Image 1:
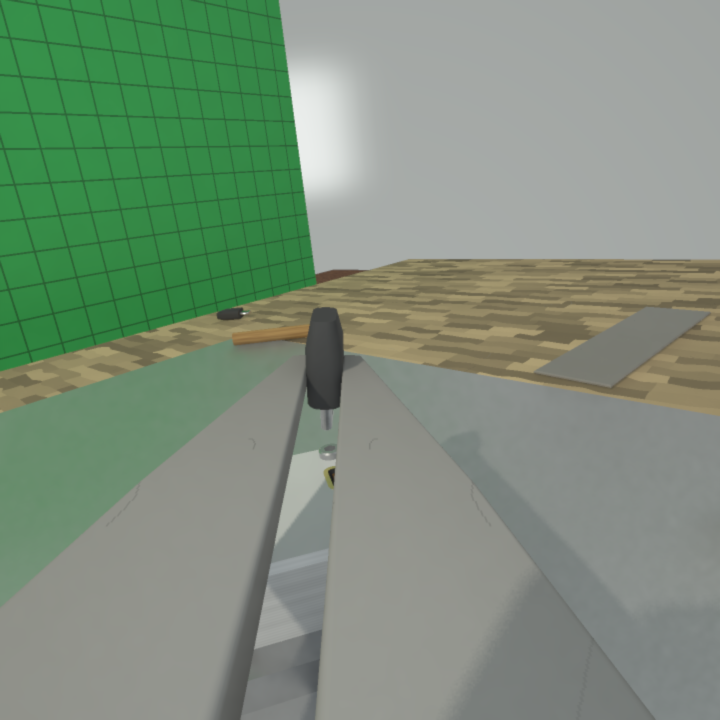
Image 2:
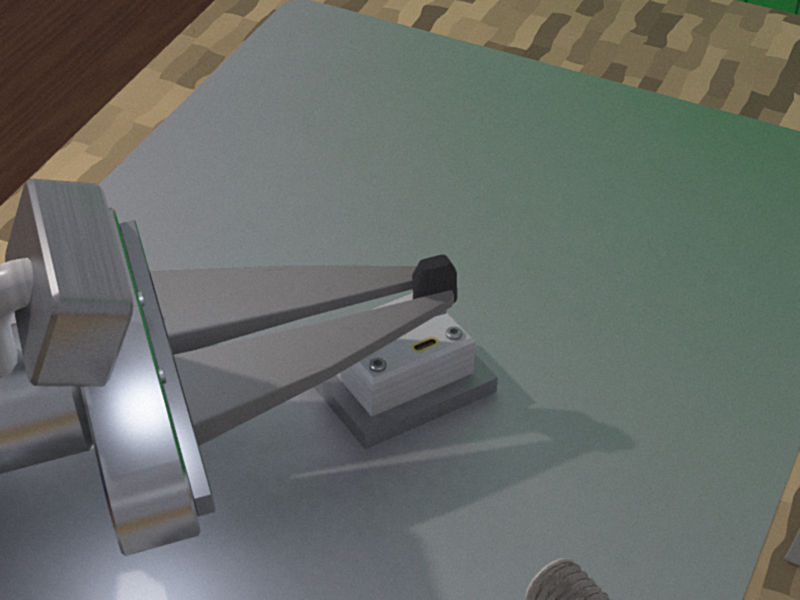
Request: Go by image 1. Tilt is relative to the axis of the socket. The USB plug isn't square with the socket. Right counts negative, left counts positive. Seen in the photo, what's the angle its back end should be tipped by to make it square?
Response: 5°
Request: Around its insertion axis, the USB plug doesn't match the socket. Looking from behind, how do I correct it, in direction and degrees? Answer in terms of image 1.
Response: Counter-clockwise by 15°
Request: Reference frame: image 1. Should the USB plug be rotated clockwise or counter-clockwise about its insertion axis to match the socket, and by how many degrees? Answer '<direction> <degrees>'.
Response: counter-clockwise 15
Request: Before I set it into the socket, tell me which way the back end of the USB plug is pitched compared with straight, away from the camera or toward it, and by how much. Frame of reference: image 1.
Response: Toward the camera by 6°
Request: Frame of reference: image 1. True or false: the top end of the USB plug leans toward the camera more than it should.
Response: True
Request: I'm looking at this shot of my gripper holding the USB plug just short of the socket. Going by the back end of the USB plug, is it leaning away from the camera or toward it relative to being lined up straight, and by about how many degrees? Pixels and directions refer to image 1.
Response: Toward the camera, 6°
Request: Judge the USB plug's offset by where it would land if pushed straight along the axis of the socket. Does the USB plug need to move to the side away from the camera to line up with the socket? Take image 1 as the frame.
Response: No
